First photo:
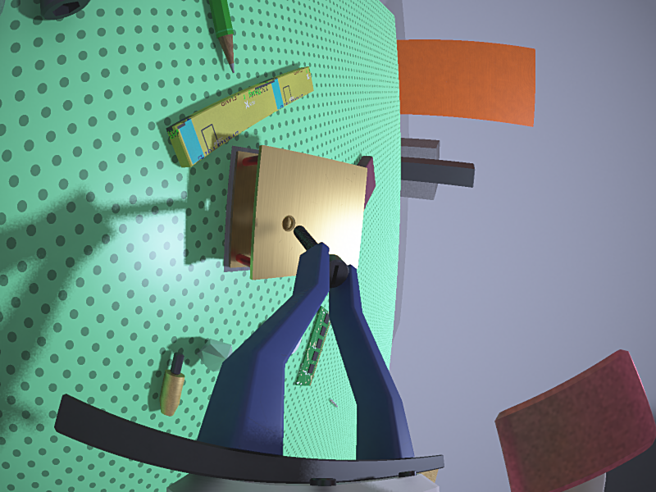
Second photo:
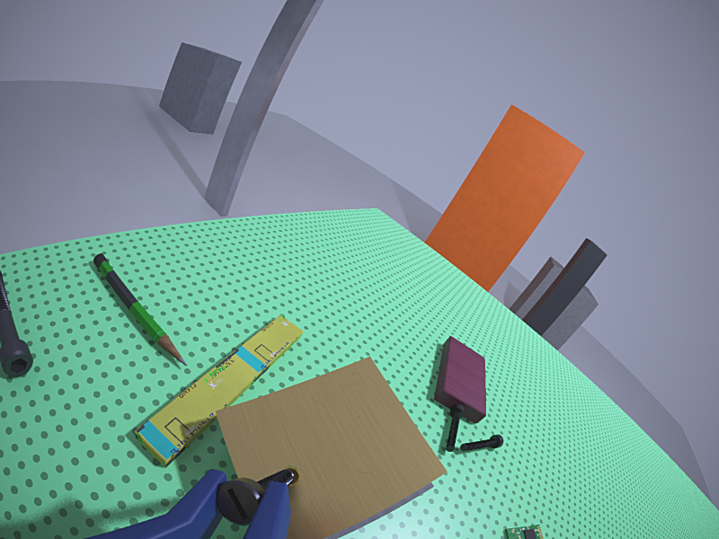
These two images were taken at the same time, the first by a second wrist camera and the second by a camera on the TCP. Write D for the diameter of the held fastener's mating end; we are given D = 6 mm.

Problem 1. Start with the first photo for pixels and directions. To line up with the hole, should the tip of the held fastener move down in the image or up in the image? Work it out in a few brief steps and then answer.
Tip at [298, 230], hole at [288, 223]
Gap along the axis ≈ 11.2 mm
Pushed straight in, it lands at [285, 228]
Its miss has a component of 5.1 px down in the image
Scale that way ≈ 1.97 px/mm
Offset = 5.1 / 1.97 = 2.6 mm
Answer: Up
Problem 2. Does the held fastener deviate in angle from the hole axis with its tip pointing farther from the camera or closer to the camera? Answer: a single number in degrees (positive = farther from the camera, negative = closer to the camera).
+16
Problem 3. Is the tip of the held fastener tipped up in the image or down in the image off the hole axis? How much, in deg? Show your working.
Tip at [298, 230]
30 mm back along its center line: [321, 258]
If it were straight, that would be at [343, 240]
The difference has a component of 21.5 px down in the image
At about 2.53 px/mm, that's 21.5 / 2.53 = 8.5 mm
Its rear end leans asin(8.5 / 30) = 16° that way, so its tip points up in the image
Answer: Up, 16°
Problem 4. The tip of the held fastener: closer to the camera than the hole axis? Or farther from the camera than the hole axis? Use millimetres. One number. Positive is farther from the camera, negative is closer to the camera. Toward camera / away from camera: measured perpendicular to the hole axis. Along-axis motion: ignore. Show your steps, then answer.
Tip at [298, 230], hole at [288, 223]
Gap along the axis ≈ 11.2 mm
Pushed straight in, it lands at [285, 228]
Its miss has a component of 2.0 px closer to the camera
Scale that way ≈ 1.61 px/mm
Offset = 2.0 / 1.61 = 1.2 mm
Answer: -1.2
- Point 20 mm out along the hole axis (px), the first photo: [313, 227]
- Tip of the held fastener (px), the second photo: [286, 477]
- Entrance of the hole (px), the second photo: [289, 475]
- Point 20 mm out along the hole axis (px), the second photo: [285, 464]
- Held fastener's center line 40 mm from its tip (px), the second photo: [243, 500]
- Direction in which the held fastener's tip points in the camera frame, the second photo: [0.04, 0.44, 0.90]
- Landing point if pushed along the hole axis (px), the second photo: [288, 482]
